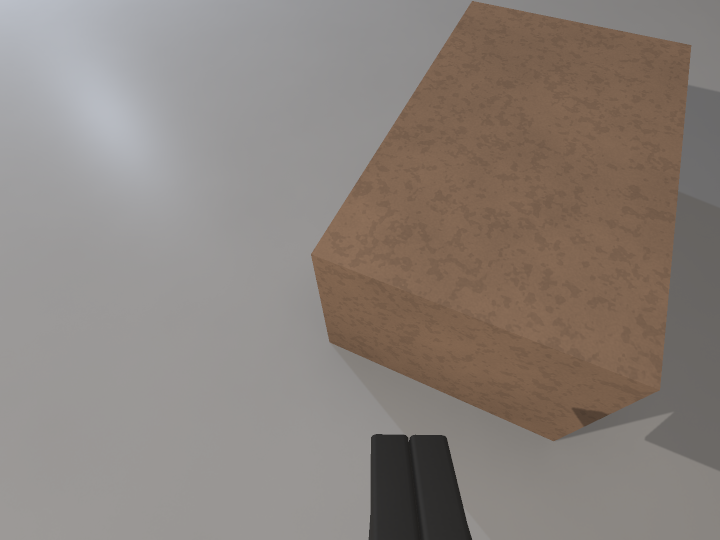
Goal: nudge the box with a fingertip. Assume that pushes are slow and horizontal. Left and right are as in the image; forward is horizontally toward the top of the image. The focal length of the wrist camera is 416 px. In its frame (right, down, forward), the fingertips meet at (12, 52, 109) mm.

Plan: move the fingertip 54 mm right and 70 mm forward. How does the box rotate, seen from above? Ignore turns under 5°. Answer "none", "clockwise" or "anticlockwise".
anticlockwise

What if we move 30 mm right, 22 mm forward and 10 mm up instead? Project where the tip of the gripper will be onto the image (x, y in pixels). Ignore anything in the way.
(514, 370)

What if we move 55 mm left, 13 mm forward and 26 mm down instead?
(233, 434)
